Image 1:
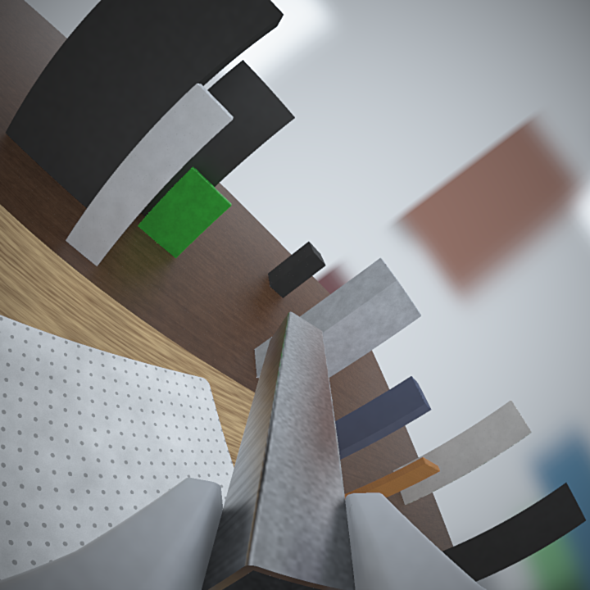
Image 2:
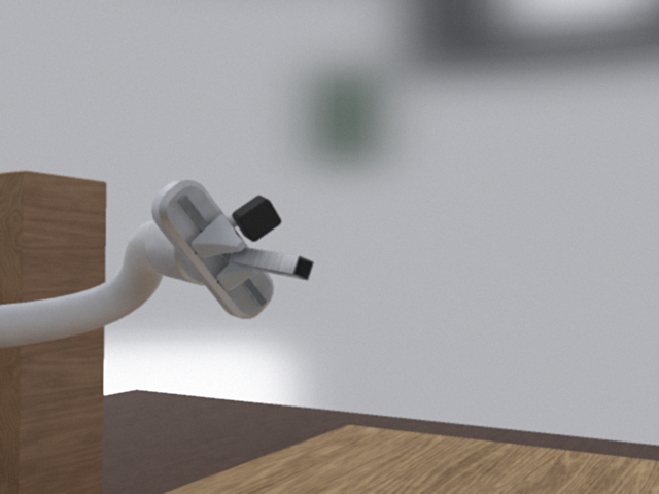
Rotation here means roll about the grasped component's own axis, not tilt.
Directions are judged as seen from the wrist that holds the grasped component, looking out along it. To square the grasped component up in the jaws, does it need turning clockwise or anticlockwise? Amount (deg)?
anticlockwise, 29°

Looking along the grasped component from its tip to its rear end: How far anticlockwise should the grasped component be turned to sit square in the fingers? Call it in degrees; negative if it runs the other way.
-29

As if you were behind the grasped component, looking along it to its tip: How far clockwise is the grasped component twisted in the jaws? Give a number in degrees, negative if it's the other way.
29

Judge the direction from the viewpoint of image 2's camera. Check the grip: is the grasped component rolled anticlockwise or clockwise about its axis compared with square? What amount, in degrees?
anticlockwise, 29°
